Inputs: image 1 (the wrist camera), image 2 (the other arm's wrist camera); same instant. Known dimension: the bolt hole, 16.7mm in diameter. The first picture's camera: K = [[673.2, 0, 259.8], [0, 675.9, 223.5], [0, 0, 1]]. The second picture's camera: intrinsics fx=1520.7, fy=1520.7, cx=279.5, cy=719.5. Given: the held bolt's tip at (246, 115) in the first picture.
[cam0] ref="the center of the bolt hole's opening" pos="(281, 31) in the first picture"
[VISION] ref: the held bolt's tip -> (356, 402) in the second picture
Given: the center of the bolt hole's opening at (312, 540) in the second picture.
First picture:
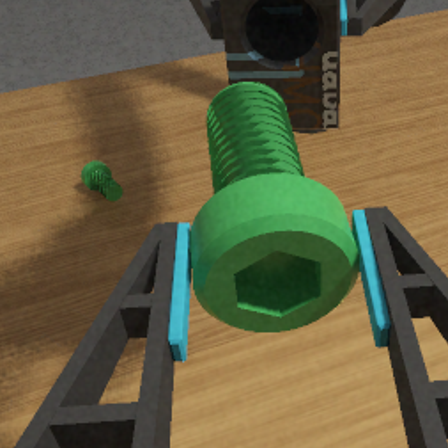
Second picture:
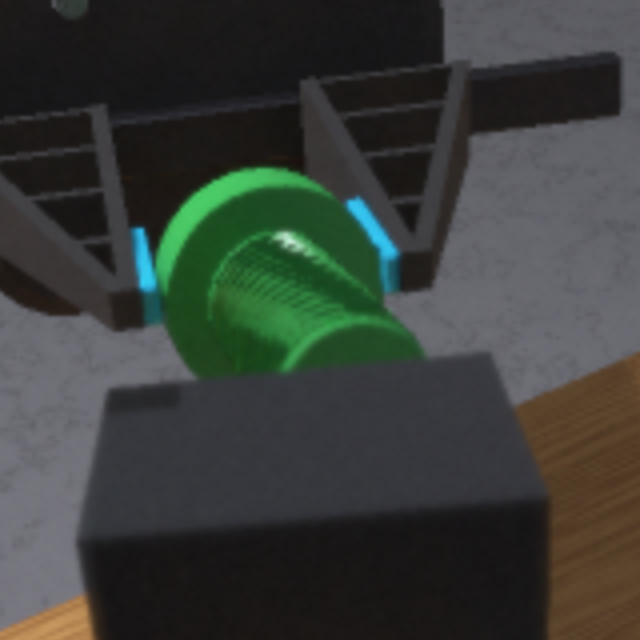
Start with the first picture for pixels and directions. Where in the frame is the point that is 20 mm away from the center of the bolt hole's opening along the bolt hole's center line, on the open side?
(276, 77)

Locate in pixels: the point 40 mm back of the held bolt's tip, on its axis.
(274, 263)

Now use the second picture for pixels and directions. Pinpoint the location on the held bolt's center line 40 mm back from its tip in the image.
(265, 286)

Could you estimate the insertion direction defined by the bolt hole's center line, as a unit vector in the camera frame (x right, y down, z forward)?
[0.02, 0.54, -0.84]

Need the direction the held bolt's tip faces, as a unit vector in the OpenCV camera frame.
[0.22, 0.50, -0.84]

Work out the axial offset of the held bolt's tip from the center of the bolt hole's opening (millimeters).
31.2 mm

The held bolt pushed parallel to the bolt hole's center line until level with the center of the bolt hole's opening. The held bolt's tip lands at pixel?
(383, 553)

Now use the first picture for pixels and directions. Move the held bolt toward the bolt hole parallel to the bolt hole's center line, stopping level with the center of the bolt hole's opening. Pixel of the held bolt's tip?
(258, 38)

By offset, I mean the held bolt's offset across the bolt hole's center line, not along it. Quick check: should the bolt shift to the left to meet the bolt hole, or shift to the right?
It should shift to the right.

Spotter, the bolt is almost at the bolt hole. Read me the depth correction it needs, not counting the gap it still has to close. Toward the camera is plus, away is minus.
+2.6 mm

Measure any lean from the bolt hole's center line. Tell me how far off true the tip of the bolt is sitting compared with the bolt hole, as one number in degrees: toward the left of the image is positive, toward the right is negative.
11°

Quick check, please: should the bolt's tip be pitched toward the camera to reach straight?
Yes

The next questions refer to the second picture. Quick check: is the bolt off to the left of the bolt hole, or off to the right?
It's off to the right.
